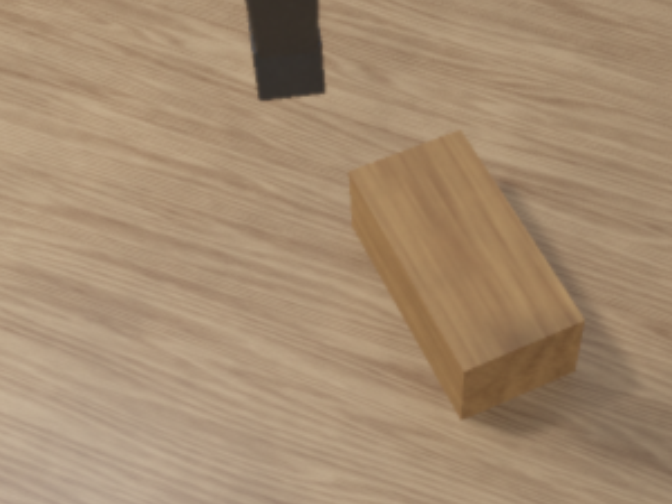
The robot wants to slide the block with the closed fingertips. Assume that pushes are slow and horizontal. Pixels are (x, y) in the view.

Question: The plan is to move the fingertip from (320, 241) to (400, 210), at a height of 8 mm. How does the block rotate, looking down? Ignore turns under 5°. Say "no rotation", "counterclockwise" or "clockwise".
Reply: clockwise

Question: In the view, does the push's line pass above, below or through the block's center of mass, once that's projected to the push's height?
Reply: Above it

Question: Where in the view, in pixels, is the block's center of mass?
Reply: (460, 270)

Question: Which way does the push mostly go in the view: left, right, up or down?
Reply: right
